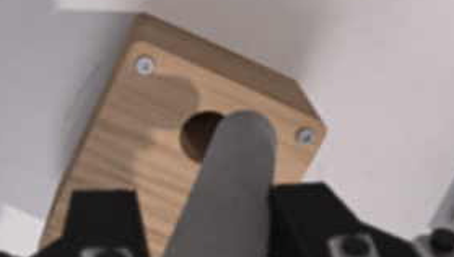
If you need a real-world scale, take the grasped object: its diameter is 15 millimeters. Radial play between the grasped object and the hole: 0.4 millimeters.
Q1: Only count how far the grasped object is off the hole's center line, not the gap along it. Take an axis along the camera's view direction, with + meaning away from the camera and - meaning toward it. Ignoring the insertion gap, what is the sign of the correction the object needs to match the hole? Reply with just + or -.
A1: +
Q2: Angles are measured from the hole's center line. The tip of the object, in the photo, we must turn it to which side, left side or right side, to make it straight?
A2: left
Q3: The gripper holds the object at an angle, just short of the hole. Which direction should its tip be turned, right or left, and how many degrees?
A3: Left, 9 degrees
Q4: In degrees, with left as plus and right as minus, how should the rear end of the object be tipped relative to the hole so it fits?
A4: -9°
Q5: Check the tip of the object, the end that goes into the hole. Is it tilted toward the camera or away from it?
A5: Away from it
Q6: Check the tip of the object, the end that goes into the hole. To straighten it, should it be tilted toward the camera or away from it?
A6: Toward the camera
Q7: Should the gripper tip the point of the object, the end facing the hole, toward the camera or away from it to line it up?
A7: Toward the camera
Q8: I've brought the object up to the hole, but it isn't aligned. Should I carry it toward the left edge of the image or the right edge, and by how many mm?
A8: The left edge, 9 mm
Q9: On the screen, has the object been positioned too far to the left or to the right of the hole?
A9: It has been positioned too far to the right.
